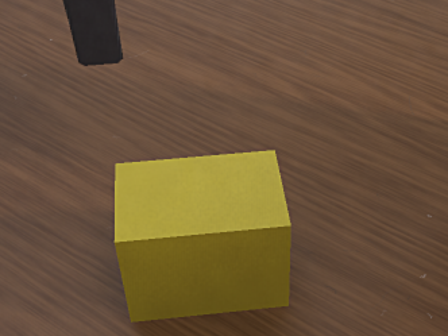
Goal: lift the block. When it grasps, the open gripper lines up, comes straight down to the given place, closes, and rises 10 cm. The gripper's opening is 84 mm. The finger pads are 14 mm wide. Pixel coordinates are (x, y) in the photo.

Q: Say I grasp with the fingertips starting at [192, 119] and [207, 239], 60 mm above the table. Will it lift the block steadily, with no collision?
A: No
